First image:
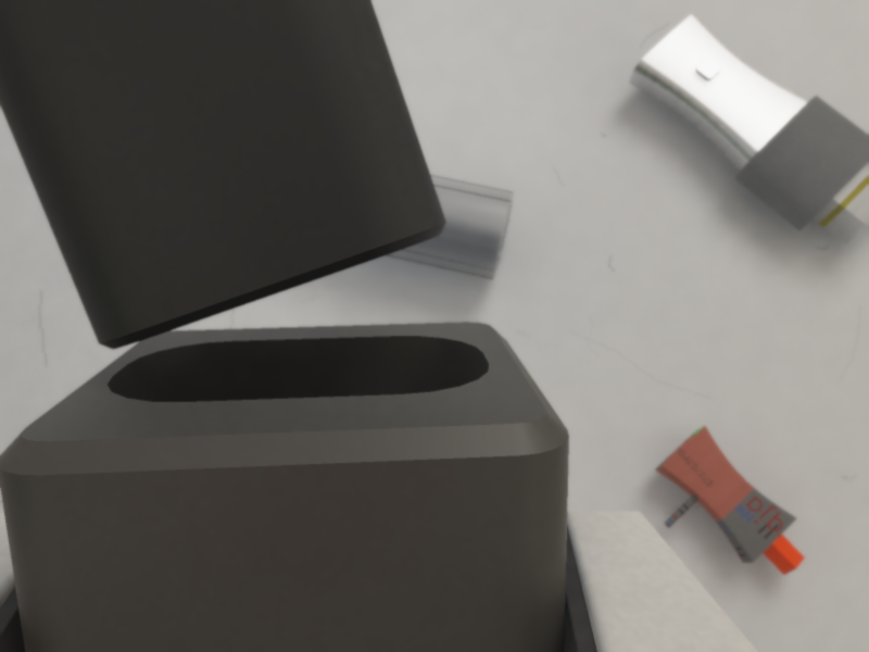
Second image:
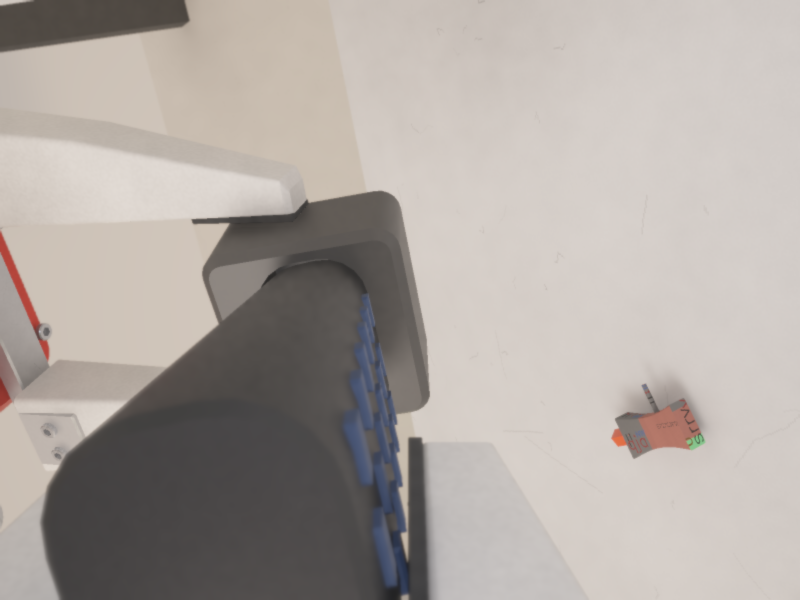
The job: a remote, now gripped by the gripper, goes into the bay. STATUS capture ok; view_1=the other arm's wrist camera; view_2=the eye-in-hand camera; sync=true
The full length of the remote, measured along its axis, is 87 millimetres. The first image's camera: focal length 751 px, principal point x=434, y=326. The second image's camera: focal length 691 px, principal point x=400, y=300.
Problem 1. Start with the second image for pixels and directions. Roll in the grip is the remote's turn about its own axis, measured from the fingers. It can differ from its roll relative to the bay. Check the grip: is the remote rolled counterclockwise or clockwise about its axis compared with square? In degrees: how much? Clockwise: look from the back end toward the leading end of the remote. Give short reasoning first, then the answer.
Across its leading end, its midline runs from x=279, y=360 to x=373, y=339
Square in the fingers, that would run from x=278, y=349 to x=374, y=349
So it's rolled about 12° counterclockwise
Final answer: counterclockwise, 12°
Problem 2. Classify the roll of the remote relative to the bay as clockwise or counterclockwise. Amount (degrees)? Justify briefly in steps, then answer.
Across its leading end, its midline runs from x=279, y=360 to x=373, y=339
Matched to the bay, that would run from x=279, y=358 to x=374, y=340
So it's rolled about 2° counterclockwise
Final answer: counterclockwise, 2°
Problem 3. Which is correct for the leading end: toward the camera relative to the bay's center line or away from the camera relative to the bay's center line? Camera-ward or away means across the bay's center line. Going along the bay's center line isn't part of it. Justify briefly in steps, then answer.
The second image: leading end at x=326, y=349, bay at x=324, y=340
The first image: leading end at x=282, y=289, bay at x=305, y=364
Let g be the gap along the axis, d the offset away from the second image's camera, and s the offset to the right in the second image
s ≈ 0.8 mm
In the second image it looks 1.6 mm out along the axis: 0.53 g + 0.85 d = 1.6
In the first image it looks 7.4 mm out along the axis: 0.96 g - 0.13 d + 0.23 s = 7.4
Solving: g = 7.2 mm, d = -2.6 mm
Final answer: toward
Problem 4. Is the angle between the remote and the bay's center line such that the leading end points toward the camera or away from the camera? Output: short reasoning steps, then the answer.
If it were straight, the remote would be seen about 32° from end-on
It's seen about 14° from end-on
Its back end leans 32 - 14 = 18° toward the camera, so its leading end points away from the camera
Final answer: away
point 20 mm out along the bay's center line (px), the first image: x=294, y=150
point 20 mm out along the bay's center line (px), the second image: x=312, y=399
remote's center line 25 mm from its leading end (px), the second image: x=314, y=387
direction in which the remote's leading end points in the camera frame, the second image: [-0.03, -0.16, 0.99]
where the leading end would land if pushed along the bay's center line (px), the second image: x=330, y=330
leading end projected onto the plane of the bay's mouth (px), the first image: x=287, y=360
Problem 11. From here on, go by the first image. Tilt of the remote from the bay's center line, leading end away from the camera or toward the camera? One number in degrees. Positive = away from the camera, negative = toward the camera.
-8
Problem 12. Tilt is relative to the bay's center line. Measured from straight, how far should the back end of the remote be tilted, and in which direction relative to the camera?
8°, toward the camera
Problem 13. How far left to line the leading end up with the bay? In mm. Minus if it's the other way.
-1.7
